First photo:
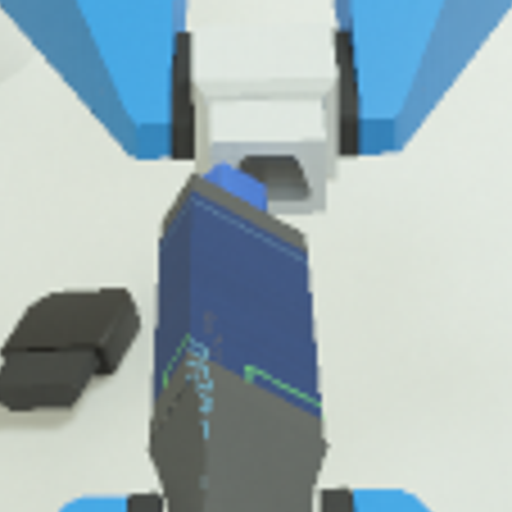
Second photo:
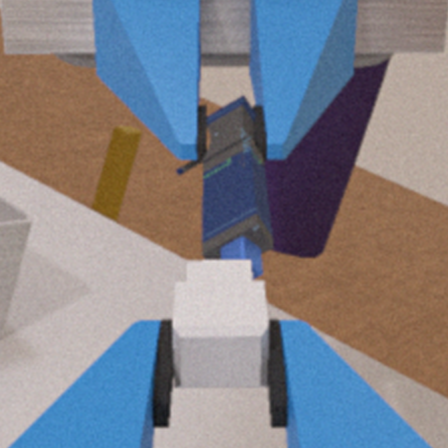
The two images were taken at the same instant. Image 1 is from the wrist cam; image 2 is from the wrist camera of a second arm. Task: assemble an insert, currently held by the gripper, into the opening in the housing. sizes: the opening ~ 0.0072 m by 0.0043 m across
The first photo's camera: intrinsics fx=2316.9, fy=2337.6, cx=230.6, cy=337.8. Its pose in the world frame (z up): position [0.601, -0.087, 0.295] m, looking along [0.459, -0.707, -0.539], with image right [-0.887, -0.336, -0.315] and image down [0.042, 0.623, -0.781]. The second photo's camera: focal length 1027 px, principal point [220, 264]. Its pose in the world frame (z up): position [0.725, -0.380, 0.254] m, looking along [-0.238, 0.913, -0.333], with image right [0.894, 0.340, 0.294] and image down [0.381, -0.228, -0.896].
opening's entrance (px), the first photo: [269, 178]
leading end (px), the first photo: [232, 191]
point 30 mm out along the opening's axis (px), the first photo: [279, 351]
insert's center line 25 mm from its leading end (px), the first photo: [235, 318]
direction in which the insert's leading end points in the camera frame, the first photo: [-0.01, -0.43, 0.90]
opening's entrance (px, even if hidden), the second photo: [218, 279]
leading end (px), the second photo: [238, 275]
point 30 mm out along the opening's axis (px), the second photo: [217, 204]
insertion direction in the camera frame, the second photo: [0.01, 0.44, -0.90]
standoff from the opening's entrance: 2 mm
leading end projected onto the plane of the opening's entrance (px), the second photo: [239, 281]
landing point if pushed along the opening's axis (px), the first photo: [232, 181]
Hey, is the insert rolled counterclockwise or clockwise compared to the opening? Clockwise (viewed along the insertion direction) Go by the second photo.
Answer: clockwise
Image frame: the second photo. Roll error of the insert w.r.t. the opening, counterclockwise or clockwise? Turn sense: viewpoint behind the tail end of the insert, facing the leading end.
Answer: clockwise
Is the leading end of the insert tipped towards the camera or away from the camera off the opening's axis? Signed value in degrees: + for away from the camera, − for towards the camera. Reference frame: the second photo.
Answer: +3
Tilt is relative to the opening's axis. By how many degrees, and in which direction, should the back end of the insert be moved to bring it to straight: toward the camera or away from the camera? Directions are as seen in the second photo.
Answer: 3°, away from the camera
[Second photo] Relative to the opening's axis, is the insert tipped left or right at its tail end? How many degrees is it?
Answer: 0 degrees
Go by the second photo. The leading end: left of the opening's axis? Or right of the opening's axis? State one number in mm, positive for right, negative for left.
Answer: +3
